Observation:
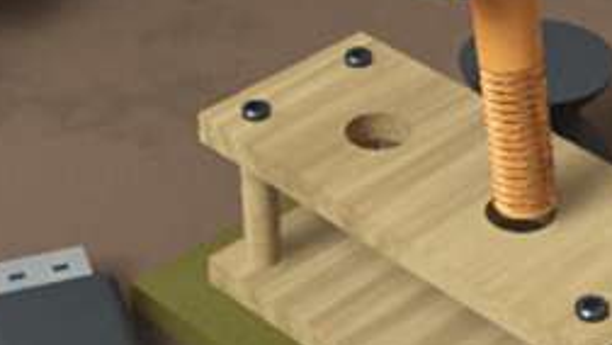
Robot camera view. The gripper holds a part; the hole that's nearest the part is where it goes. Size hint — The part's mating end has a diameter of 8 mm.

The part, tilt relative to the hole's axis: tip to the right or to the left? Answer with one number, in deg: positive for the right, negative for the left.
6

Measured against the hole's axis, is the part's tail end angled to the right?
no

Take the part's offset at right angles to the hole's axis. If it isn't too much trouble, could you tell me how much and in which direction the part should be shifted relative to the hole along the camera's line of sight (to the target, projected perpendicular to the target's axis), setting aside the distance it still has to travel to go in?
1 mm away from the camera

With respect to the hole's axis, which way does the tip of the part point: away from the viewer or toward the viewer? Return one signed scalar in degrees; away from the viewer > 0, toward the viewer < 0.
-6

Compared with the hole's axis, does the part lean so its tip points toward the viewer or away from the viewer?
toward
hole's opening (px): (520, 211)
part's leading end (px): (526, 203)
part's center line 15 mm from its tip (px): (514, 94)
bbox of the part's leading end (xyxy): [495, 187, 557, 219]
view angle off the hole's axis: 54 degrees
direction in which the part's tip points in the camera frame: [0.13, 0.91, 0.39]
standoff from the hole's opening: 2 mm
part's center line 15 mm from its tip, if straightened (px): (528, 100)
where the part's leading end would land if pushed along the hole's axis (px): (526, 216)
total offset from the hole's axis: 1 mm
